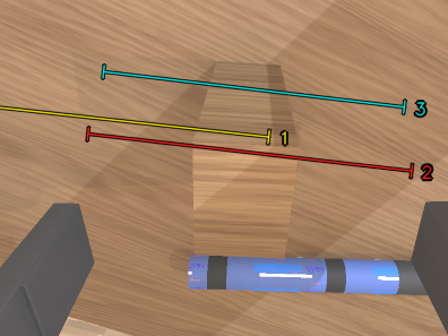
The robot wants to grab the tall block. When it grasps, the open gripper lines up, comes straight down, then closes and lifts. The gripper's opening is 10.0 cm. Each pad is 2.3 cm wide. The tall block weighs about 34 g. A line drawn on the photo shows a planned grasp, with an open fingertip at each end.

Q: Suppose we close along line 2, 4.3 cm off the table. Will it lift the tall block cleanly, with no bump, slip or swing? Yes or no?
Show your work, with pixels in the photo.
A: Open fingertips: [88, 133] and [411, 170]
Way in: clear.
The fingers overlap it by 2.5 cm from their tips.
Width at the pads: 2.4 cm
Once gripped, the pads press on it head-on.
Weight: about 34 g
Center of mass: [244, 143], 0.2 cm horizontally from the middle of where it's gripped
The pads can hold that.
Answer: Yes
